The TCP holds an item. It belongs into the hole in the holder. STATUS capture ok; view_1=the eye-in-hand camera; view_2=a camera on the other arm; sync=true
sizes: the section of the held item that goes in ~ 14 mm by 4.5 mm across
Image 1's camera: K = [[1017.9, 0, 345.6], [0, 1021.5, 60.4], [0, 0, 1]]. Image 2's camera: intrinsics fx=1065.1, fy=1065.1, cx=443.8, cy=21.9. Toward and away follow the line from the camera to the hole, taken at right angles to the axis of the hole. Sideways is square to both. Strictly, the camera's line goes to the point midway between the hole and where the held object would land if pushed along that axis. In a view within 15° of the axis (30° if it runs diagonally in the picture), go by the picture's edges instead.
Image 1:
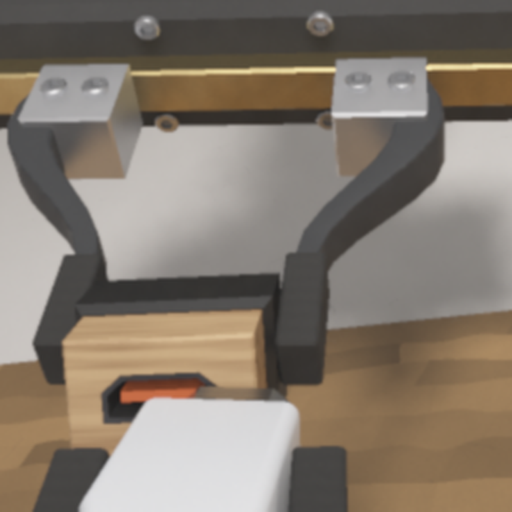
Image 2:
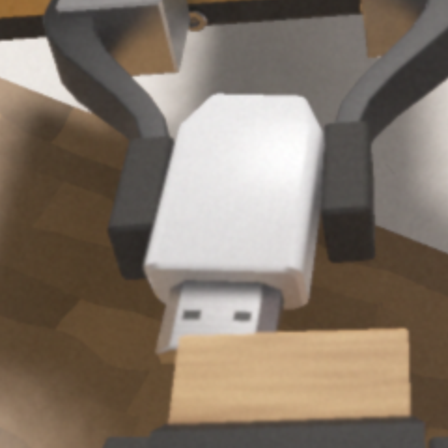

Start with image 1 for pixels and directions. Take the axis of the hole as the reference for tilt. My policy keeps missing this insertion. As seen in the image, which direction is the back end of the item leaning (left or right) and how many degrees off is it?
Left, 3 degrees

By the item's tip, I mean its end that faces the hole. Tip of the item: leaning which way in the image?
Right

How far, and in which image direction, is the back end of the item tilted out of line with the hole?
3° to the left

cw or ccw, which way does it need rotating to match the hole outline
ccw

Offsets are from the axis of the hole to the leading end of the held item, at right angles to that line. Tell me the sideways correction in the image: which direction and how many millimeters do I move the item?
Left, 10 mm

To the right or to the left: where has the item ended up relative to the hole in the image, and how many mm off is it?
To the right, 10 mm

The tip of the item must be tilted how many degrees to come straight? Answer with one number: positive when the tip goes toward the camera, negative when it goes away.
-5°

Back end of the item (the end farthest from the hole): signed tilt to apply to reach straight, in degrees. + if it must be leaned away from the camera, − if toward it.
-5°

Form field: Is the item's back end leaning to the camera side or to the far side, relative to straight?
The back end leans 5° to the far side.
